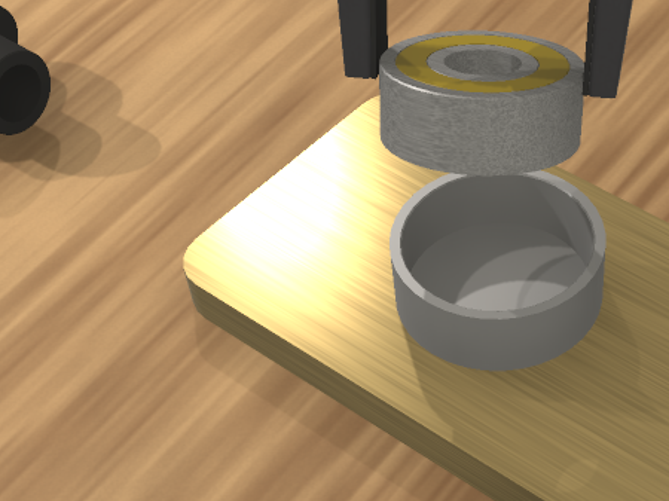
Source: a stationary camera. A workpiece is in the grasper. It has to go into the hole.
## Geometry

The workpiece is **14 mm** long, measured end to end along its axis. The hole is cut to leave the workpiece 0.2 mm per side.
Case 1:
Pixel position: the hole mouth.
[497, 238]
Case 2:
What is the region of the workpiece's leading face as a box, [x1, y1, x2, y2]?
[380, 101, 580, 175]
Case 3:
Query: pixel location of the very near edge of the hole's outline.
[499, 309]
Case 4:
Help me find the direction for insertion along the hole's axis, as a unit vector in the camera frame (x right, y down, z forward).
[0.03, 0.56, 0.83]
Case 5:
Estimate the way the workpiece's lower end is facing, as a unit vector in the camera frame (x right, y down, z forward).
[-0.03, 0.81, 0.59]
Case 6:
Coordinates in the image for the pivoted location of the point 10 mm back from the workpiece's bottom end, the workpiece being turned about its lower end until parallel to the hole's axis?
[478, 94]
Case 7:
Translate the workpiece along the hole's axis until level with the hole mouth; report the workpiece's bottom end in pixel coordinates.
[483, 215]
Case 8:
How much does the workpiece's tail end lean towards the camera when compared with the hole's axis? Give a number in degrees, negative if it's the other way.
-19
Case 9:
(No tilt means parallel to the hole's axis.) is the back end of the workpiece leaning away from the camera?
yes
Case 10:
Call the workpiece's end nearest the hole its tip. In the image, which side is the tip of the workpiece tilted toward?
Left
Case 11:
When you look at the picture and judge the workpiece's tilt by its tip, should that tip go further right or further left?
The tip should go further right.
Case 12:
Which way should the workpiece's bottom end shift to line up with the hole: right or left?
Right
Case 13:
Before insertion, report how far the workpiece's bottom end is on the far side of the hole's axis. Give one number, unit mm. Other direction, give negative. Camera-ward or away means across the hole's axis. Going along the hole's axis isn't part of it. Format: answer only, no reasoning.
+6.8
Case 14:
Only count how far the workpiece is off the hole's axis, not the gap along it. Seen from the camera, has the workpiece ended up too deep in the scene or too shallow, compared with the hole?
Too deep
